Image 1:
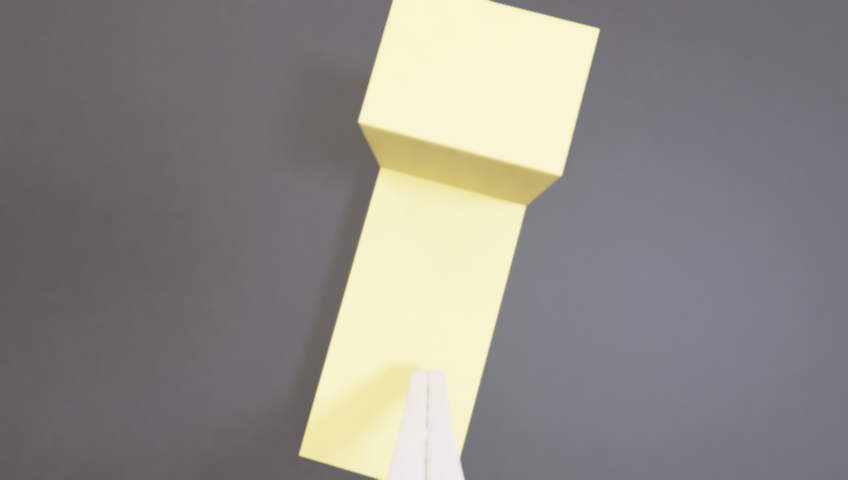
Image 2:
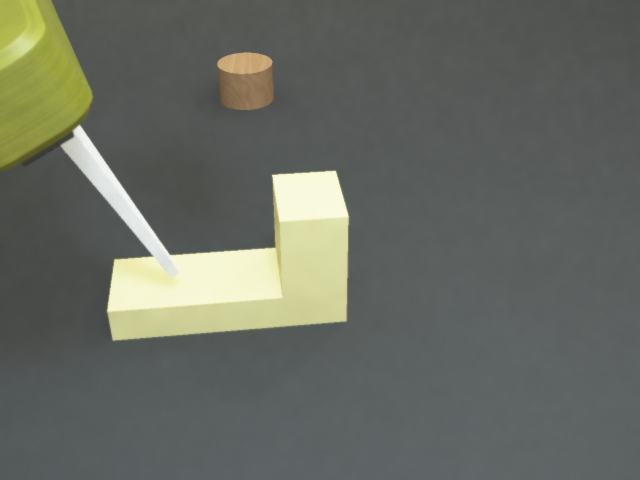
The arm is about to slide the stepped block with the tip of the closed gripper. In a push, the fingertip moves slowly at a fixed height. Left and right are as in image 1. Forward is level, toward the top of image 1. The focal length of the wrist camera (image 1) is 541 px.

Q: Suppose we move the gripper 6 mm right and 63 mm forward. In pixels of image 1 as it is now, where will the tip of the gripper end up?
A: (450, 127)

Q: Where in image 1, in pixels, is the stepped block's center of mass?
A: (444, 215)

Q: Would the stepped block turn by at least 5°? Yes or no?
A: No

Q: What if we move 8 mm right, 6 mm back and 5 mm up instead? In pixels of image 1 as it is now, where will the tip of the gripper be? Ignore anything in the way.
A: (462, 404)
